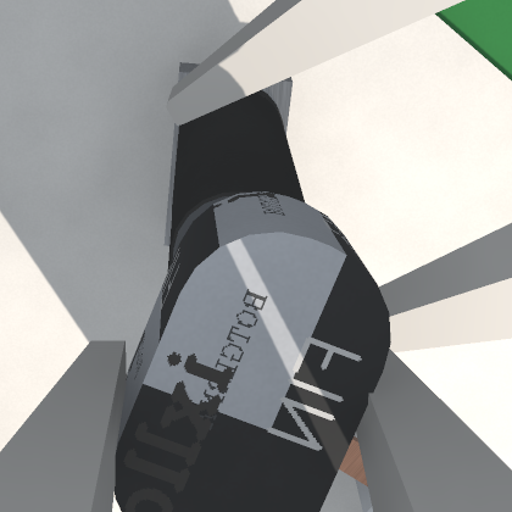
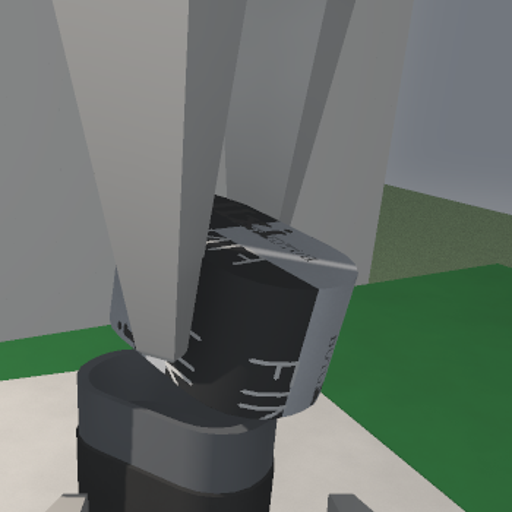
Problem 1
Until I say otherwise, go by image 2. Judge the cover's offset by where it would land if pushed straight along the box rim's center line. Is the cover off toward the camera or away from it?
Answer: toward
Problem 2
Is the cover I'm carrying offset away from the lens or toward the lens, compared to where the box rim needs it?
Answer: It's offset toward the lens.
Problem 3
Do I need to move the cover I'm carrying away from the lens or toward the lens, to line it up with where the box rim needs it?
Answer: I need to move it away from the lens.
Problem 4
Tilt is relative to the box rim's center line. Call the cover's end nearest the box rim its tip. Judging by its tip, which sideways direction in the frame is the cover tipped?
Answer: Left
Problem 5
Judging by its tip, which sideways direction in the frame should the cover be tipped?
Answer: Right
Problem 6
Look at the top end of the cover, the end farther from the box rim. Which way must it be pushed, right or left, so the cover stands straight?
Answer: Left
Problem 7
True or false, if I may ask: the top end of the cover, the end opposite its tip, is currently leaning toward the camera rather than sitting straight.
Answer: True
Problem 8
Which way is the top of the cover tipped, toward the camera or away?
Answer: toward
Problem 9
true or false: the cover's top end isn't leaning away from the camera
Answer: true
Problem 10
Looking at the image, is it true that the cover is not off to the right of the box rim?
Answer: No
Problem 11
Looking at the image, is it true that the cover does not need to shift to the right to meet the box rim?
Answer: Yes
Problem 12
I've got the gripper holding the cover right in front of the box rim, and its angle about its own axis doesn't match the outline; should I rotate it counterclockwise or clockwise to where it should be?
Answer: Rotate it 16.7° counterclockwise.
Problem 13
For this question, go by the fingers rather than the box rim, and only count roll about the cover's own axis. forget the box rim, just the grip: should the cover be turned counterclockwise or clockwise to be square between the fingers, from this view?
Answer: counterclockwise
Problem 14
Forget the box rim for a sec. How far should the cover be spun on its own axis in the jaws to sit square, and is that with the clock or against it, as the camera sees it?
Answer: 21.9 degrees against the clock
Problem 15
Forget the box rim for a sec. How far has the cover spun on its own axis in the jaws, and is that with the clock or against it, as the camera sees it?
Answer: 21.9 degrees with the clock
